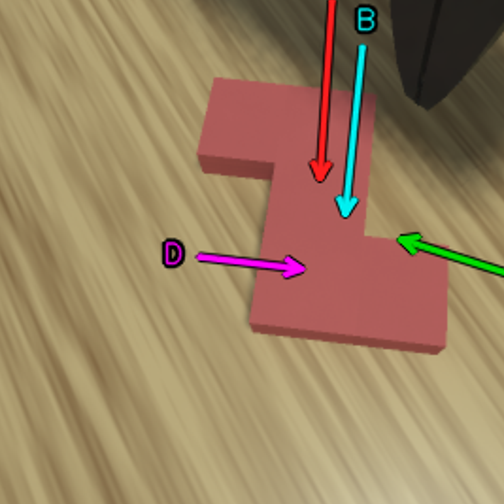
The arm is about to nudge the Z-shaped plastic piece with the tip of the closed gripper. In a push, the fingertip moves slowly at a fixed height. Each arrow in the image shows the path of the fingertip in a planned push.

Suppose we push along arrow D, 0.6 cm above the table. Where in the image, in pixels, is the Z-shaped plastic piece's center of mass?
(318, 206)

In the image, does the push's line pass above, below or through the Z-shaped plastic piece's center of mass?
Below it

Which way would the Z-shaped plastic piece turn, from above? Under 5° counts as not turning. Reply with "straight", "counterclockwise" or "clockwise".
counterclockwise
